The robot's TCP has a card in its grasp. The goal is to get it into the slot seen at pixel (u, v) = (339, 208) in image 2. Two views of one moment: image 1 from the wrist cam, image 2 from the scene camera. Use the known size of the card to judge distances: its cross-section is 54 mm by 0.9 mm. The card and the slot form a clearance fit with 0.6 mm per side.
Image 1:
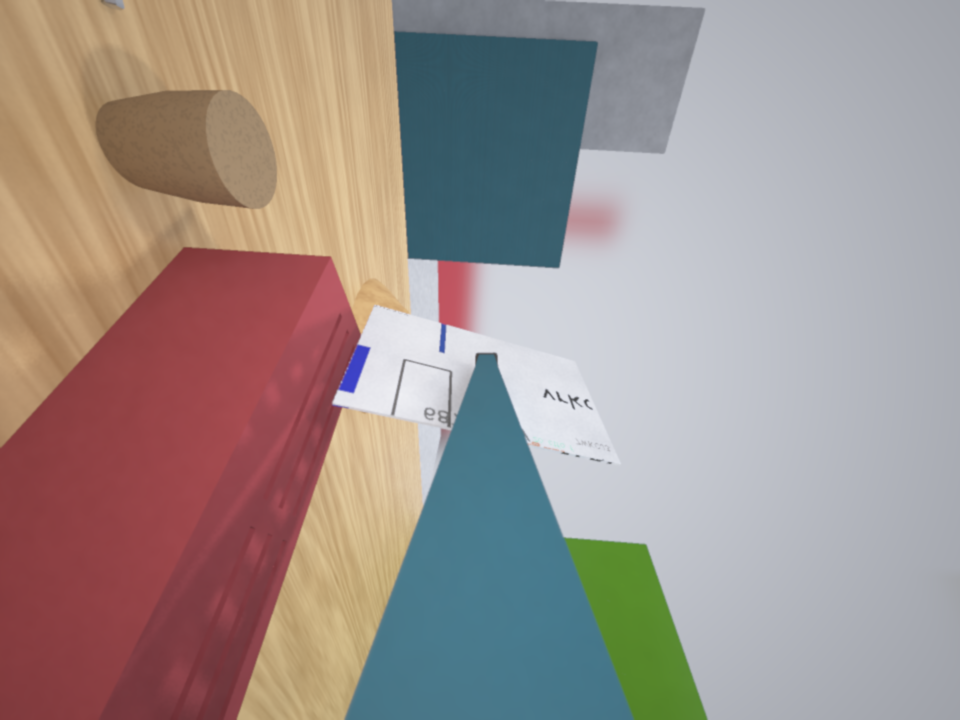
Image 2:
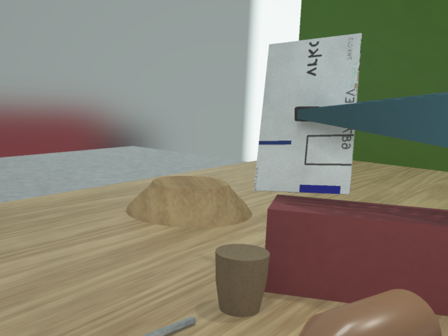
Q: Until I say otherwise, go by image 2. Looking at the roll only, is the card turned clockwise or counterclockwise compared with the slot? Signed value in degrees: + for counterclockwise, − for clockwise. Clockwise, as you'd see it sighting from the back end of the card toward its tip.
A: -19.2

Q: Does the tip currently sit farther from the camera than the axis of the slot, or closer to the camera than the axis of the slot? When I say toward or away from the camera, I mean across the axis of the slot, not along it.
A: Farther

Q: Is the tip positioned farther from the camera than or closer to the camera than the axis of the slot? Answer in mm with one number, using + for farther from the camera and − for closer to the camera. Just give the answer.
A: 7.1

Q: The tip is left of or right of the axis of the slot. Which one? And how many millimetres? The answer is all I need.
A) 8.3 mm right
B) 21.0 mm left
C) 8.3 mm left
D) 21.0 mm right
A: B

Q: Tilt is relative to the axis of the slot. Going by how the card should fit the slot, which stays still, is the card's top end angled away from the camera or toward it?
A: The top end is angled 18.2 degrees away from the camera.

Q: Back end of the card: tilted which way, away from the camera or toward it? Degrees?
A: Away from the camera, 18.2°
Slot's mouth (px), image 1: (309, 391)
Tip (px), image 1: (357, 345)
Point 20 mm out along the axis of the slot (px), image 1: (384, 396)
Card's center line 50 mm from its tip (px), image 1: (504, 382)
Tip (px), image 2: (299, 192)
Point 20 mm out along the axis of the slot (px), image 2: (342, 169)
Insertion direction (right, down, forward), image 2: [-0.05, 0.99, 0.15]
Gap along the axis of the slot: 5.1 mm
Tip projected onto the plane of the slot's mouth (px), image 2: (298, 202)
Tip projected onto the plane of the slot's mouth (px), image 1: (341, 343)
